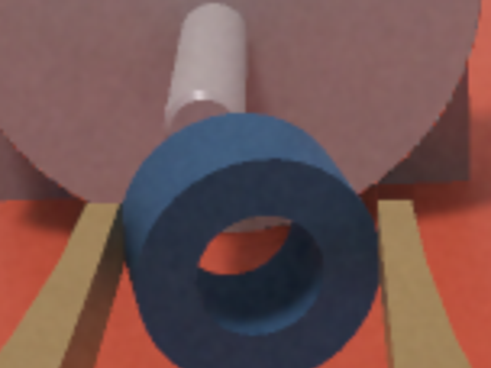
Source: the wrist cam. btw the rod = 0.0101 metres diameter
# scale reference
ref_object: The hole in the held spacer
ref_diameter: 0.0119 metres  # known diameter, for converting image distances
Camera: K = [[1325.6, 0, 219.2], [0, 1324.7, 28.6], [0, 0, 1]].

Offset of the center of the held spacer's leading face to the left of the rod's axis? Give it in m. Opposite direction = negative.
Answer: -0.004
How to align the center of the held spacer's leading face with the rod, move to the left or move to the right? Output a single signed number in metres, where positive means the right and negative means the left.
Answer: -0.004
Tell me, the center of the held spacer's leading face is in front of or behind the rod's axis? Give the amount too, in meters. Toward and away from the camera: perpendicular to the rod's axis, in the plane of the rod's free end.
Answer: In front, 0.004 m
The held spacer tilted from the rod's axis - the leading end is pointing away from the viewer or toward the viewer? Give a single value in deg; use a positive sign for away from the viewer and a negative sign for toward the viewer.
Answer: 1
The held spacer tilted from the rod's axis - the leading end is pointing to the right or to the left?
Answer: Left
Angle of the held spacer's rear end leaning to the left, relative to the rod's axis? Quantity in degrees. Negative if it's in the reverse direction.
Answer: -12
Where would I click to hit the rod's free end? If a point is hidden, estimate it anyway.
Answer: (203,131)
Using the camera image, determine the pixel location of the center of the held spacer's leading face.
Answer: (233,220)
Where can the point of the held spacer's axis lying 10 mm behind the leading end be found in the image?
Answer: (255,265)
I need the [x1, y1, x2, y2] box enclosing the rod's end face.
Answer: [170, 99, 237, 162]
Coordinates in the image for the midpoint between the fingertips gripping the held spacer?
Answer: (249,227)
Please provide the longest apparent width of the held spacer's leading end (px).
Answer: 230 px
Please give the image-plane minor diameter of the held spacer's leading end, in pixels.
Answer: 205 px
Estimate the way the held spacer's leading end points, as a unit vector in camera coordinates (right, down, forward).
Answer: [-0.19, -0.28, 0.94]
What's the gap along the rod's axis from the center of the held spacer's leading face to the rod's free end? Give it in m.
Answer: 0.032 m
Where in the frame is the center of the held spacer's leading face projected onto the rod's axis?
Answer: (191,249)
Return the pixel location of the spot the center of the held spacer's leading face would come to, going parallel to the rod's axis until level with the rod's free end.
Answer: (238,106)
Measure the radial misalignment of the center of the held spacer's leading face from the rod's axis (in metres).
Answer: 0.005 m
